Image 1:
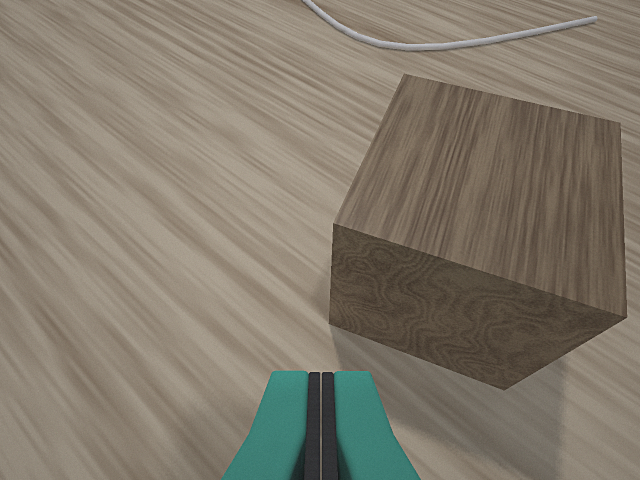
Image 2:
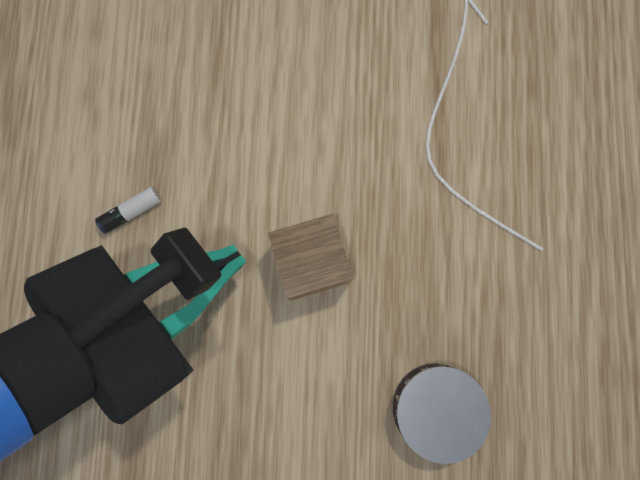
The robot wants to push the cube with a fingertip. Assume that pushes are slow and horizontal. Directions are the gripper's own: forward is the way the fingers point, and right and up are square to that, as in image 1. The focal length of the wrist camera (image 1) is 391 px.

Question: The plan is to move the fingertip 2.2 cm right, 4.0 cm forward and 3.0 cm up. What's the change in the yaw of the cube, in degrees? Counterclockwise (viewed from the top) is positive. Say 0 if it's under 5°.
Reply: -16

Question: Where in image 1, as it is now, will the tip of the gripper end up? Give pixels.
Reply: (398, 215)

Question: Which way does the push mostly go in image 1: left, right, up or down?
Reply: up

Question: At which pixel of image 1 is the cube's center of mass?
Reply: (455, 236)

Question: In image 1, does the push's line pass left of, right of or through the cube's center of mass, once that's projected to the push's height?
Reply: Left of it

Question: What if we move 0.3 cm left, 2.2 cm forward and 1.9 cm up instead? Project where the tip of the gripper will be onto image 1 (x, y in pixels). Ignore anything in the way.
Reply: (311, 274)

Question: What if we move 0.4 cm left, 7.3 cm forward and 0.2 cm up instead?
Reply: (310, 260)

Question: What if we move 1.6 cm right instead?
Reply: (397, 402)
